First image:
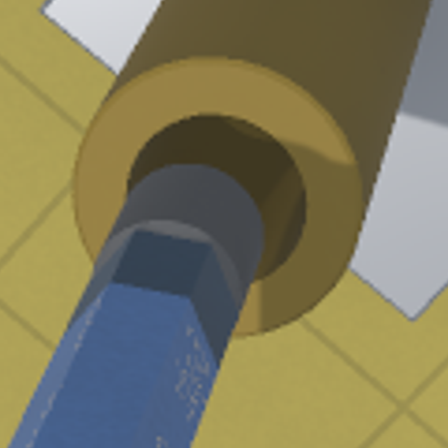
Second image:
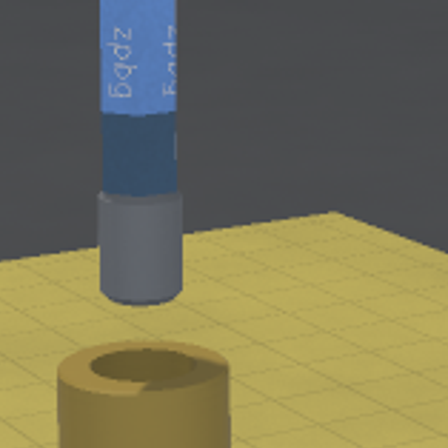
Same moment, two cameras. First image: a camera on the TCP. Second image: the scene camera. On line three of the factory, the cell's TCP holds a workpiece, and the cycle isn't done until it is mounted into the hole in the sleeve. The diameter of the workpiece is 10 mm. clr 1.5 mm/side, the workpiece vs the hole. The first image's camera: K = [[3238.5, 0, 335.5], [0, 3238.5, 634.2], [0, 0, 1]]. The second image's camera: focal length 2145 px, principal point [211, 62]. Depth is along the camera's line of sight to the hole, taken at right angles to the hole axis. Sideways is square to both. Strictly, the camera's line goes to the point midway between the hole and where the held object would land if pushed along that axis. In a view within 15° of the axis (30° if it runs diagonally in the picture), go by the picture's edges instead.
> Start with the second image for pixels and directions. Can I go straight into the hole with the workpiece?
Yes. It's lined up and straight, so guide it straight in.

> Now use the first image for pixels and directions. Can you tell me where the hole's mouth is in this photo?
[216, 202]

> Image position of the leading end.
[193, 228]

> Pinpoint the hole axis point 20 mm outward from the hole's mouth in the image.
[172, 301]

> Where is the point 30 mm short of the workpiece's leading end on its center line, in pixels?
[122, 396]

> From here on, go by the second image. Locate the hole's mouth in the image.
[143, 364]

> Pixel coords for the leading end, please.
[141, 296]

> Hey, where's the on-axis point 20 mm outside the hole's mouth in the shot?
[140, 202]

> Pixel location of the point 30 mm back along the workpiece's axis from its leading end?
[138, 50]

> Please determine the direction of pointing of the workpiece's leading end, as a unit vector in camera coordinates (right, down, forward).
[0.01, 0.98, 0.17]

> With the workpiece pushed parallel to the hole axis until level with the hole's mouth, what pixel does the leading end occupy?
[142, 362]

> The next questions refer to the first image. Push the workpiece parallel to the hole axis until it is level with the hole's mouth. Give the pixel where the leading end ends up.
[210, 190]

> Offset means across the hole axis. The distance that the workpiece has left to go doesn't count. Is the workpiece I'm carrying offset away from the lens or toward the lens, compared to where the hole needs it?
It's offset toward the lens.

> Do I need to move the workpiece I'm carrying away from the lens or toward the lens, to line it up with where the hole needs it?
I need to move it away from the lens.
